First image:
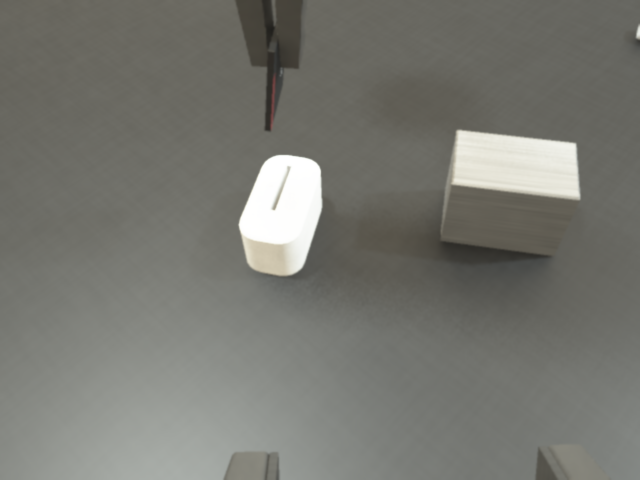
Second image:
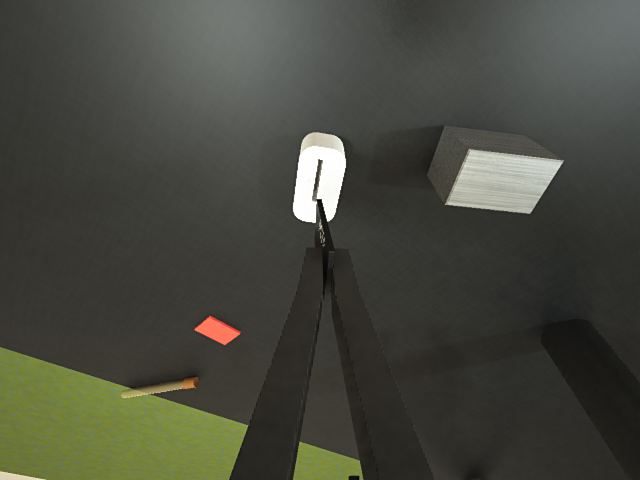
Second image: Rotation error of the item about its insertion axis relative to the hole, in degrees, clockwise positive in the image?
-6

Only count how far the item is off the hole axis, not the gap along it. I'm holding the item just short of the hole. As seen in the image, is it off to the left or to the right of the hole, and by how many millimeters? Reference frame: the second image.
To the right, 0.9 mm

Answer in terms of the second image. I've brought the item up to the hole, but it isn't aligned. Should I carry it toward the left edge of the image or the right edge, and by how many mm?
The left edge, 0.9 mm

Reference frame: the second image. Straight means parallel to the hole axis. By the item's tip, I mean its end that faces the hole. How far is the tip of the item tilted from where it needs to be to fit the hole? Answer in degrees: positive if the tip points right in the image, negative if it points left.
-8°

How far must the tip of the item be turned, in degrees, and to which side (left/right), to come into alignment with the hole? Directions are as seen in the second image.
8 degrees, right

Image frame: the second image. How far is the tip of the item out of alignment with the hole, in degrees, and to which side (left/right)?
8 degrees, left
